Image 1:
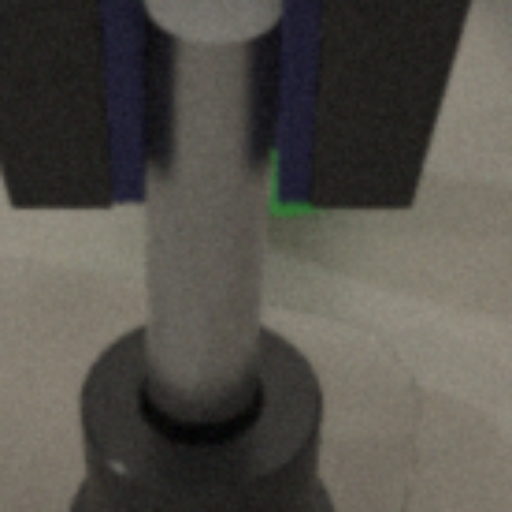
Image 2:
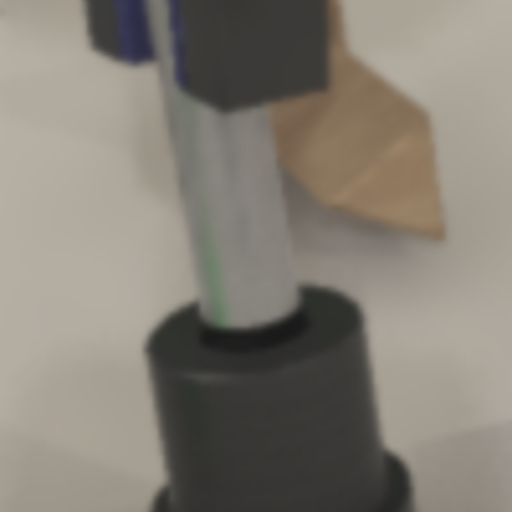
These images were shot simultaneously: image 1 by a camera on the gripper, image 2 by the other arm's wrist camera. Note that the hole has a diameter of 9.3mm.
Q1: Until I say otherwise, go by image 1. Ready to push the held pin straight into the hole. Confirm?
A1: Yes. It's lined up and straight, so push it straight in.

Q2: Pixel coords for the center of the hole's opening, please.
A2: x=201, y=397

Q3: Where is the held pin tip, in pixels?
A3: x=200, y=381

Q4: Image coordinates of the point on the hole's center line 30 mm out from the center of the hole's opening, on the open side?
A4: x=198, y=68

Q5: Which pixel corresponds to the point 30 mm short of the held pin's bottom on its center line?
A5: x=213, y=43

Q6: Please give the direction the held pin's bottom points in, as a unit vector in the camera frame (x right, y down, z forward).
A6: [-0.03, 0.59, 0.80]

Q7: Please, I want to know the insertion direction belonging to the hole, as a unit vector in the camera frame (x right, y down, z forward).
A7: [0.00, 0.59, 0.81]

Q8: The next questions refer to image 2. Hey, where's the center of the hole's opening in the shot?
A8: x=253, y=326

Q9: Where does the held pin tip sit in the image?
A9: x=250, y=307

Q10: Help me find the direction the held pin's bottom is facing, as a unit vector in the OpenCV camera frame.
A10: [0.16, 0.96, 0.24]

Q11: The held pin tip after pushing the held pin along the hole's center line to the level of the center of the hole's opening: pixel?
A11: x=253, y=326

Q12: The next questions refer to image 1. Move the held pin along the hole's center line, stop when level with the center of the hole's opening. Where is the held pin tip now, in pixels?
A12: x=201, y=397
